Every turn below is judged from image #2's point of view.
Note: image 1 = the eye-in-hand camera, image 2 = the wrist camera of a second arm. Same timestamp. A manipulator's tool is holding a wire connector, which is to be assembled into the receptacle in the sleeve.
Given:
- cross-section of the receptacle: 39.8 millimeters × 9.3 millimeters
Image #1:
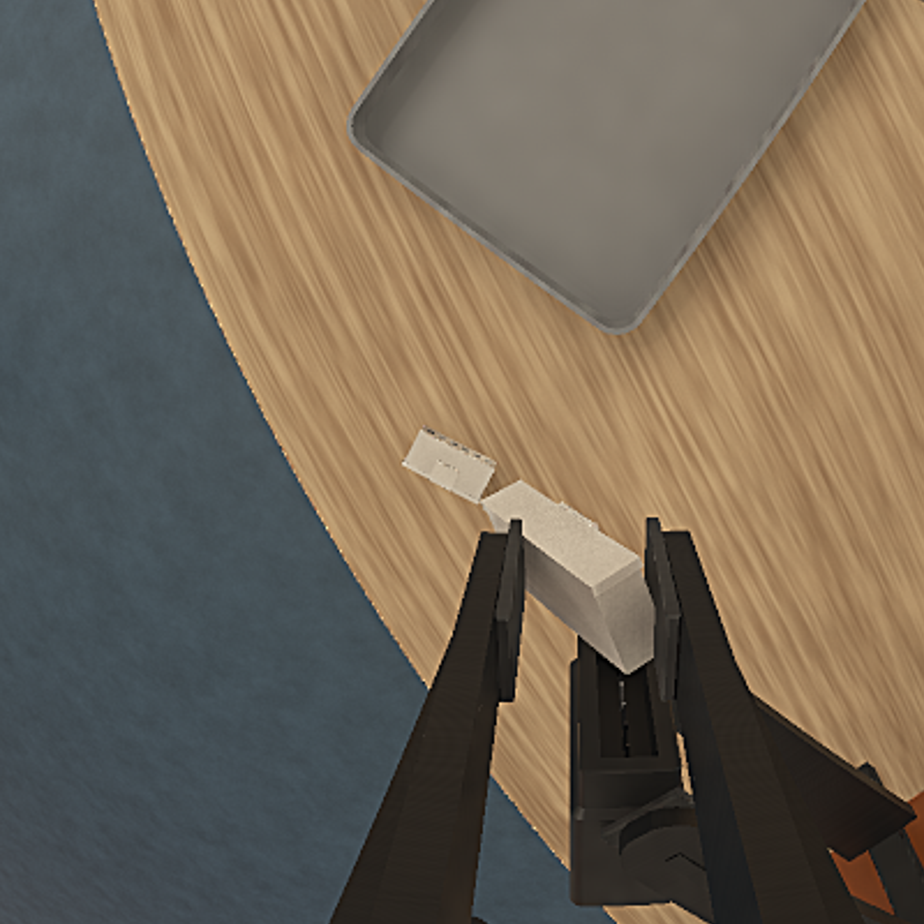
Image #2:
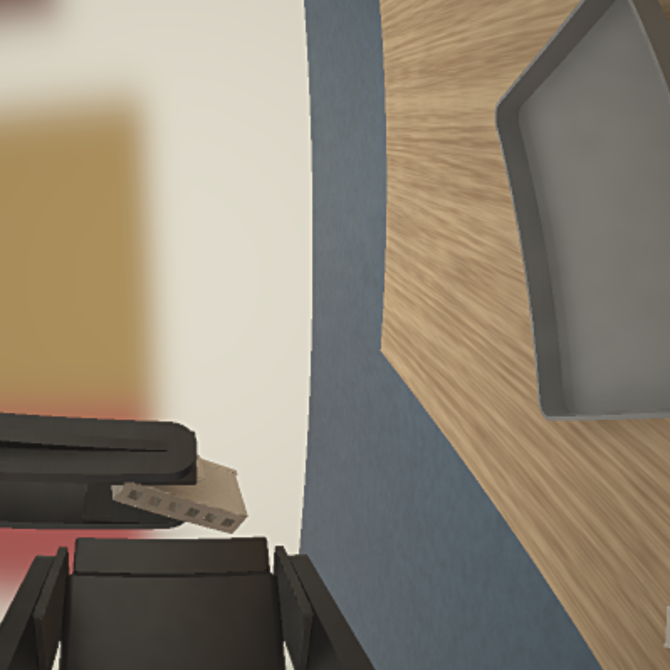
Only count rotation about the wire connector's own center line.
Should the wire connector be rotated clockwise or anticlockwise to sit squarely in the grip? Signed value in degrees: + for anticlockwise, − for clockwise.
31.1
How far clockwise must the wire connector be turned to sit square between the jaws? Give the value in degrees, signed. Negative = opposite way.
-31.1
